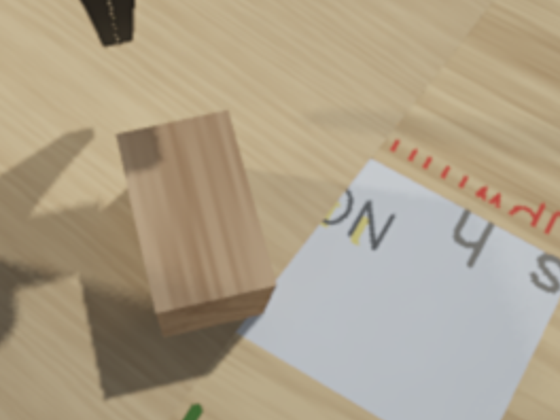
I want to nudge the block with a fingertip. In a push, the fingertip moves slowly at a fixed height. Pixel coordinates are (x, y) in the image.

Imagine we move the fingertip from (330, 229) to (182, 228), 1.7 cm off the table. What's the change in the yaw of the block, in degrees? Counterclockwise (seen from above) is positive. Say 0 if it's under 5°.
0

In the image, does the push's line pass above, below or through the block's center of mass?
Through it

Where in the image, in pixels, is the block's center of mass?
(194, 229)
